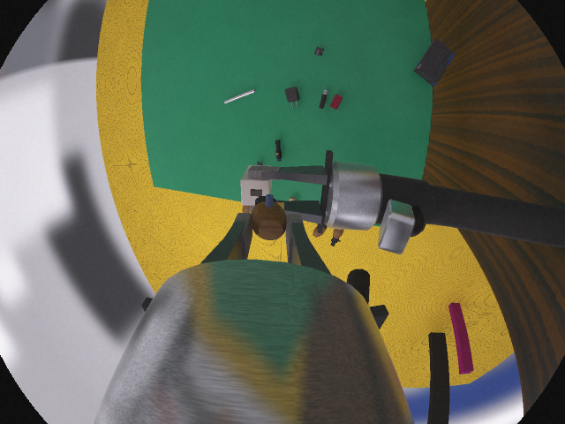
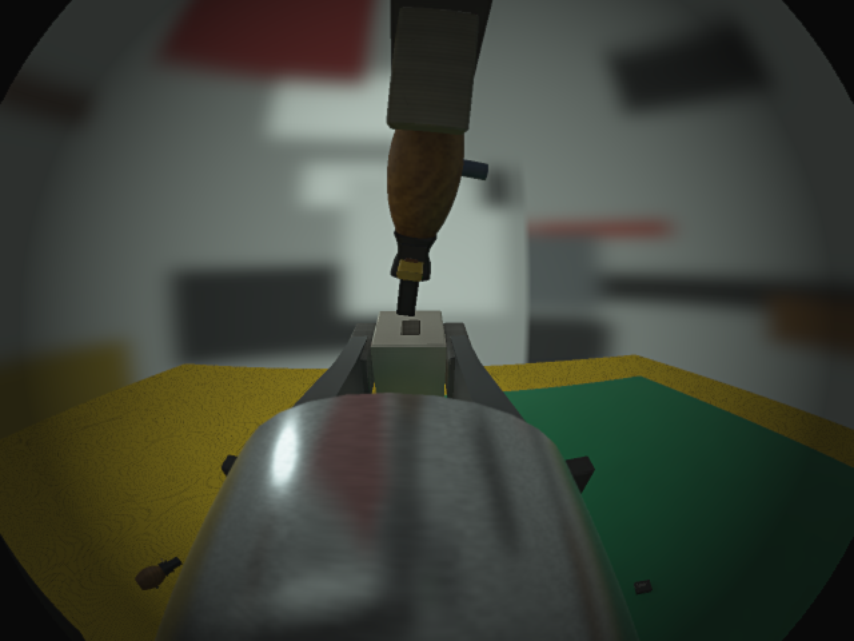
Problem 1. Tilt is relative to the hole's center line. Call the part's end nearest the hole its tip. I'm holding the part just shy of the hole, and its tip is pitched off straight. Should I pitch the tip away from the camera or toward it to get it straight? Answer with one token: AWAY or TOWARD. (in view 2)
TOWARD

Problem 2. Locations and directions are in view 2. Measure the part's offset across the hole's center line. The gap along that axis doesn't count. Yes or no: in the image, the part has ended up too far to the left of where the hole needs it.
Yes

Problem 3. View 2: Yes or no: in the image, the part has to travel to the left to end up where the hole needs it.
No

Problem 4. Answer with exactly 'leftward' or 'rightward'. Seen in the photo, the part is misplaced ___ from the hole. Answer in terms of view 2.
leftward

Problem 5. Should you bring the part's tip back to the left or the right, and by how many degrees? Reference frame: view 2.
The right, 7°

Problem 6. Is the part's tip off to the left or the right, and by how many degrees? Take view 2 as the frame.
The left, 7°

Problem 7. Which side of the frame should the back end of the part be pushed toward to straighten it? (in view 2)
Left

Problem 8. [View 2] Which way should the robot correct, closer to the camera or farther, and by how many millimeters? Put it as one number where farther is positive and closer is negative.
+10 mm

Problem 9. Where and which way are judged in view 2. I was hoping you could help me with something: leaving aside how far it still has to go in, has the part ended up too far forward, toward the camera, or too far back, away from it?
forward

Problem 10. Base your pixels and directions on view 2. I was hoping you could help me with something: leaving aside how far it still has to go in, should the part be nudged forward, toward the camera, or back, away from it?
back
